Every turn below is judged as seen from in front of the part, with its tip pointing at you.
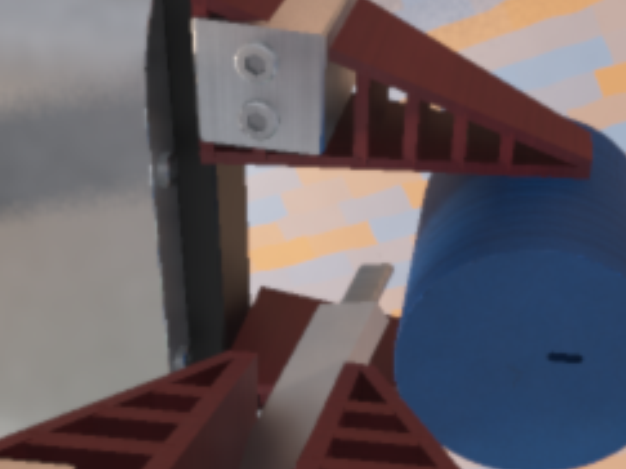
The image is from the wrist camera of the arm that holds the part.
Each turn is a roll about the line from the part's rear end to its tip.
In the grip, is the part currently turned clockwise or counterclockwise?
clockwise
